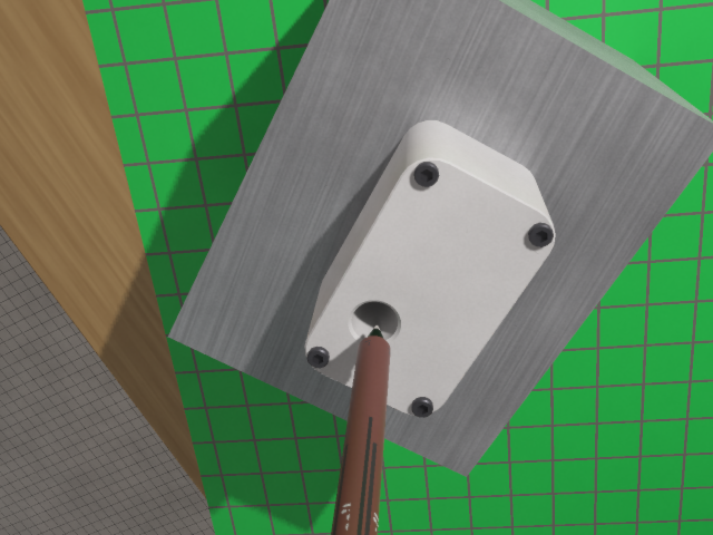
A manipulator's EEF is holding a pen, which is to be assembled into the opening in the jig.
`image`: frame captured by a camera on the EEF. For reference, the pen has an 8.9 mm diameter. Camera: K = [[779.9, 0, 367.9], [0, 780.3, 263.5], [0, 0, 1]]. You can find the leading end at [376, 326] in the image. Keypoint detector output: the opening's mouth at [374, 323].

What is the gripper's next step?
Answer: It's lined up and straight, so guide it straight in.
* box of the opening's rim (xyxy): [351, 303, 397, 343]
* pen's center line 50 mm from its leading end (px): [364, 436]
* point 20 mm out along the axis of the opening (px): [370, 361]
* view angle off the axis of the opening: 30°
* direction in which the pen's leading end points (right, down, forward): [0.06, -0.42, 0.90]
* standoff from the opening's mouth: 1.4 mm
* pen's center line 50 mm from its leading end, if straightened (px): [364, 436]
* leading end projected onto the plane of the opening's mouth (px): [377, 324]
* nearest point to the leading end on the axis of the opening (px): [374, 326]
